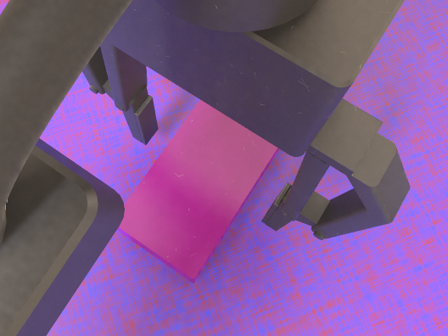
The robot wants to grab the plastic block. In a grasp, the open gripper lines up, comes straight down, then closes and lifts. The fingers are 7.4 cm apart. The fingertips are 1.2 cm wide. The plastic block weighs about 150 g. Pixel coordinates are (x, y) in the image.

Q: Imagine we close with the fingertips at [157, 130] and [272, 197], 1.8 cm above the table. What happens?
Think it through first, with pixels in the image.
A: Way in: clear.
The fingers overlap it by 1.6 cm from their tips.
Width at the pads: 4.8 cm
Once gripped, the pads press on it head-on.
Weight: about 150 g
Center of mass: [206, 176], 0.9 cm horizontally from the middle of where it's gripped
The pads can hold that.
Answer: It's held firmly, and lifts cleanly.
